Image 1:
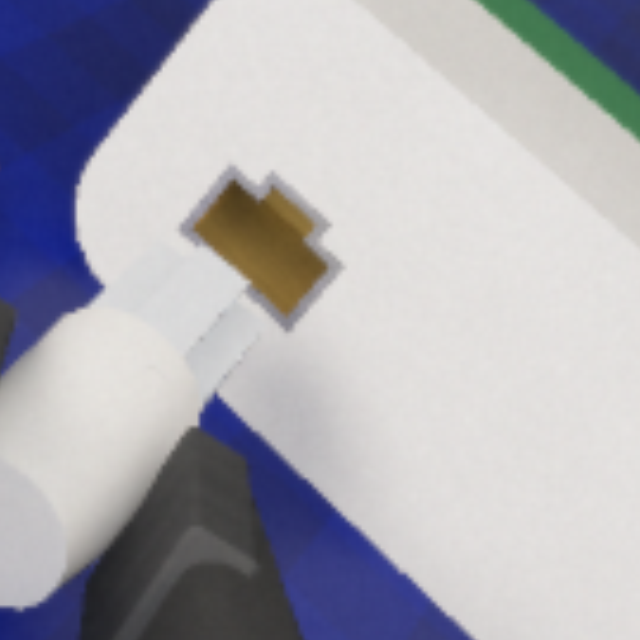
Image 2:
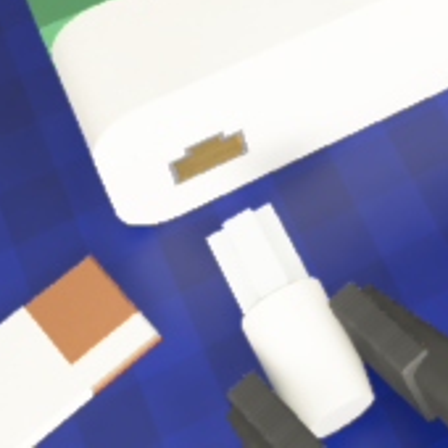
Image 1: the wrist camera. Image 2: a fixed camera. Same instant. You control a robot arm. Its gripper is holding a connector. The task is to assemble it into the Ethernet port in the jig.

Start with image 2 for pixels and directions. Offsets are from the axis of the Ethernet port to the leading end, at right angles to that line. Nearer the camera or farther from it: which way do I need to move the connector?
Nearer the camera.
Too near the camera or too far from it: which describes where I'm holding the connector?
Too far from it.
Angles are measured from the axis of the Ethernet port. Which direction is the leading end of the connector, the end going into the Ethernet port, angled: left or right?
left
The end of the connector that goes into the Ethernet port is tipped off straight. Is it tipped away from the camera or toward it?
toward
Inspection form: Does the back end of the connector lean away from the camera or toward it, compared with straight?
The back end leans 5° away from the camera.
